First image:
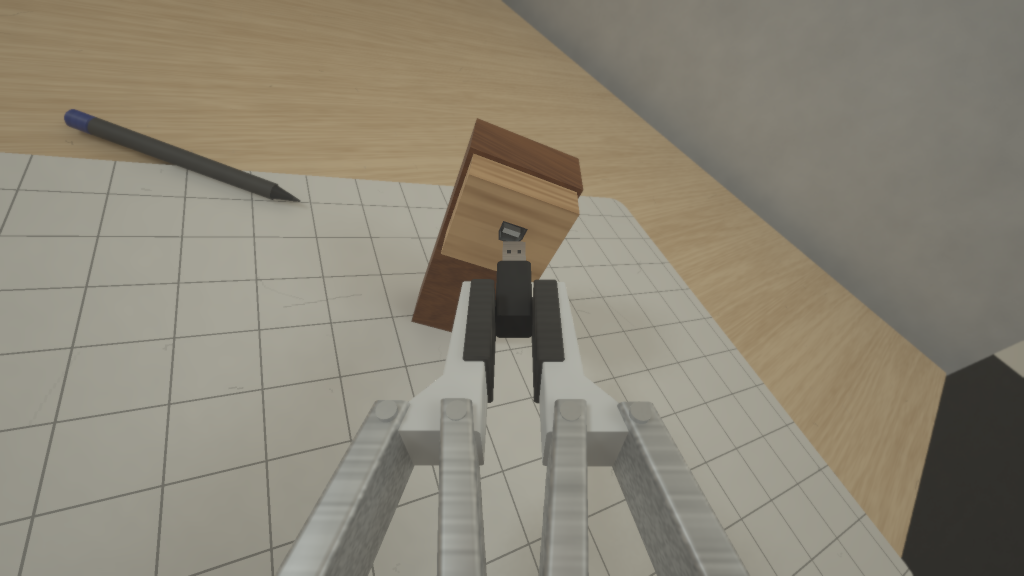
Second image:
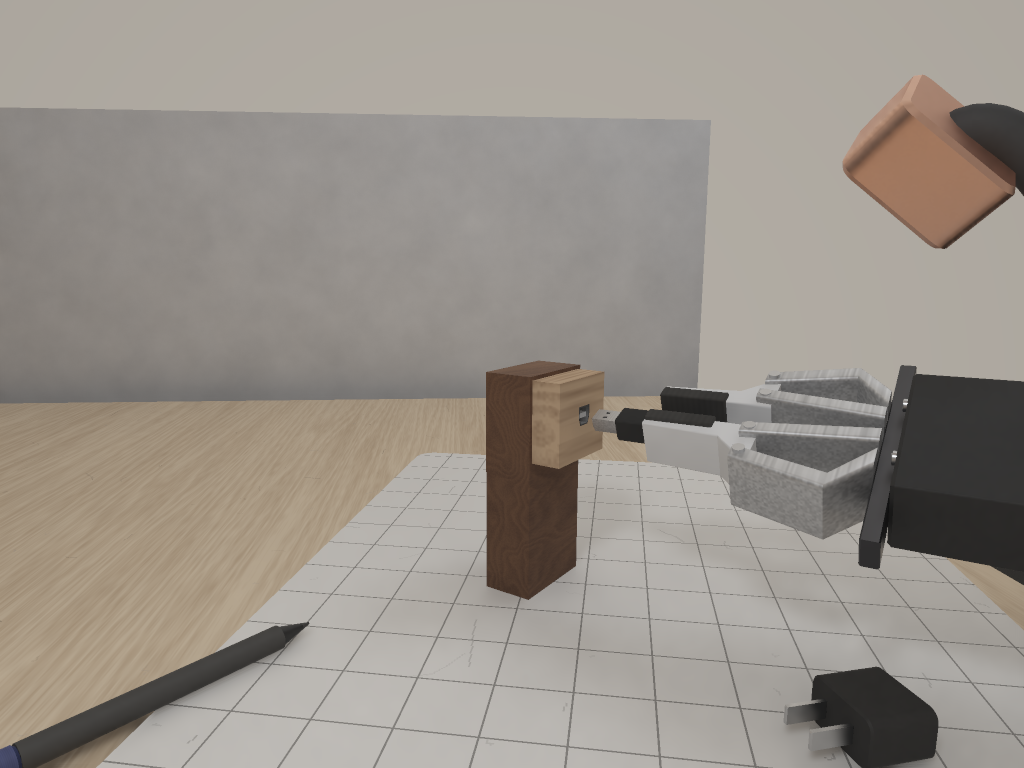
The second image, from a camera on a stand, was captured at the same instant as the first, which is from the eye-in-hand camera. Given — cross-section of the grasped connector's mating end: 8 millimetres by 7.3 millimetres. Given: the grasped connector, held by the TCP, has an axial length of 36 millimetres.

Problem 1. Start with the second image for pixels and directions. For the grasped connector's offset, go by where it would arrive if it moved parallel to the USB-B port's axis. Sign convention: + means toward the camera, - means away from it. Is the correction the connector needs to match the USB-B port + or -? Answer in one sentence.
The correction is +.

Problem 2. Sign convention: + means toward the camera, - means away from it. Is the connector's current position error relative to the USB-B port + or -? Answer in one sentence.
The error is -.

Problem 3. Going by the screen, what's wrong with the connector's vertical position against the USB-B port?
It's low

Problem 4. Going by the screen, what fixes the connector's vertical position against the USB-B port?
Bring it higher

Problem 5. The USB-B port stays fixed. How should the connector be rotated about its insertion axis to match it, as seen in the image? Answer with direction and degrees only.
clockwise 21 degrees

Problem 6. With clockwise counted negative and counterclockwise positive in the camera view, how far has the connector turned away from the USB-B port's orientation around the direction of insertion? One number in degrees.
+21°
